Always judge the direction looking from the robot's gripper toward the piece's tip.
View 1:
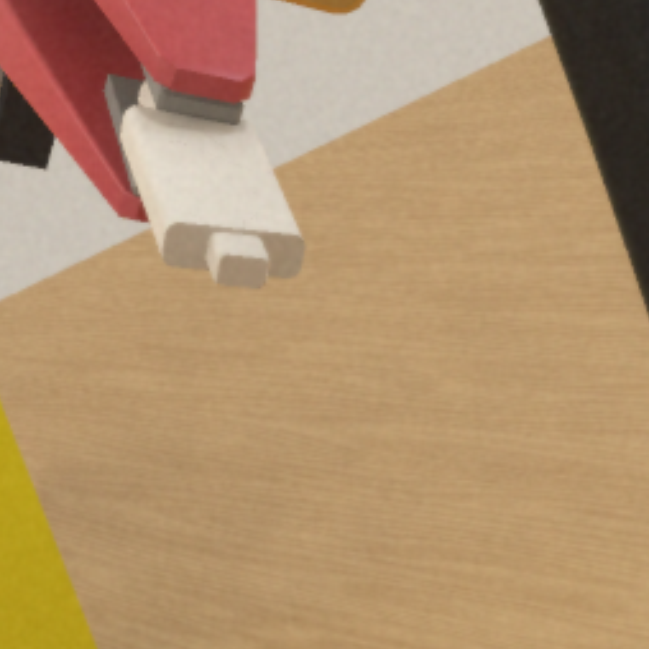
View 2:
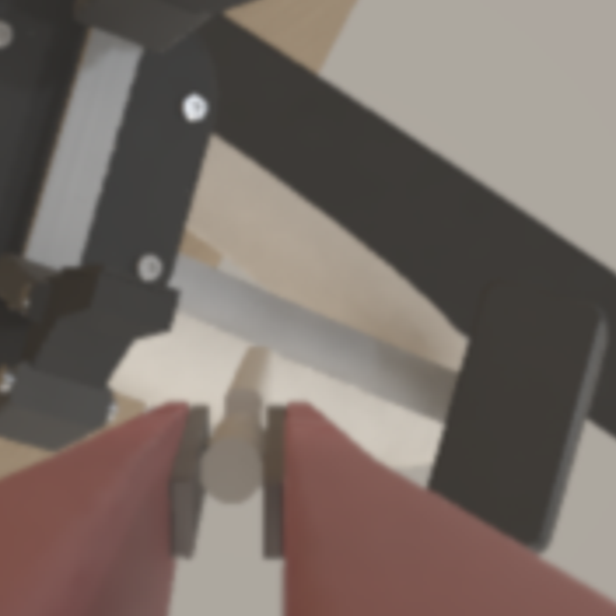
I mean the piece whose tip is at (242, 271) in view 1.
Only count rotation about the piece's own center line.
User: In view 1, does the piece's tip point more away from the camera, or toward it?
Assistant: Toward

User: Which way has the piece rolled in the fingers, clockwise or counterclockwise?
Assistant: Clockwise
